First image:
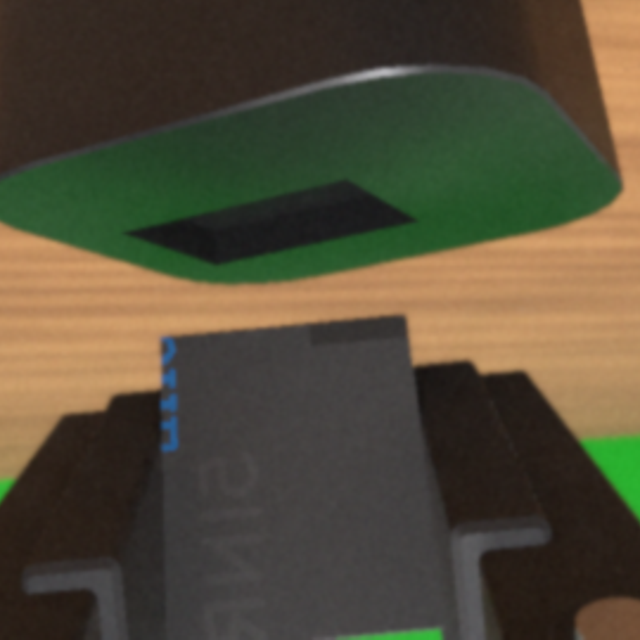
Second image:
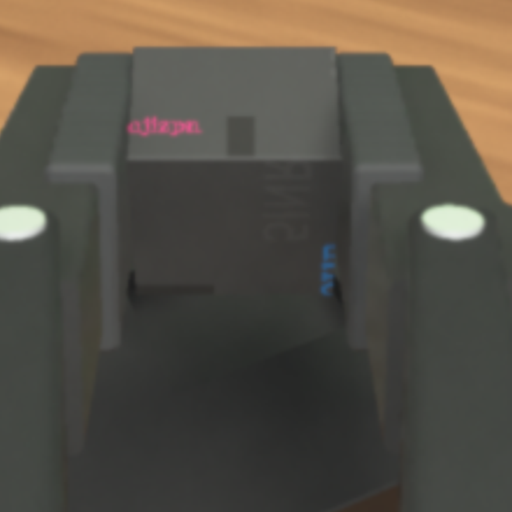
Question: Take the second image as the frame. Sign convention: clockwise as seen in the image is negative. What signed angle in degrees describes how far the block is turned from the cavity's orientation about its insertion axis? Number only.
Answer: -24

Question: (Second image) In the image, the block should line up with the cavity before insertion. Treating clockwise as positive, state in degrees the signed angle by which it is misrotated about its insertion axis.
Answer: +24°

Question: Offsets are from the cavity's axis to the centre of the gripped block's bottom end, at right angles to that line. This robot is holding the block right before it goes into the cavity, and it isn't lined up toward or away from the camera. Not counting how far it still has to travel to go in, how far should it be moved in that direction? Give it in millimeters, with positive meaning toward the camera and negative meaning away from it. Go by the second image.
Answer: +0.7 mm

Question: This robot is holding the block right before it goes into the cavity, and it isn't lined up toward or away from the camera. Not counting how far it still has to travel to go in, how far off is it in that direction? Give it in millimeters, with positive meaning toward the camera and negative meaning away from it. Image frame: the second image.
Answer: -0.7 mm
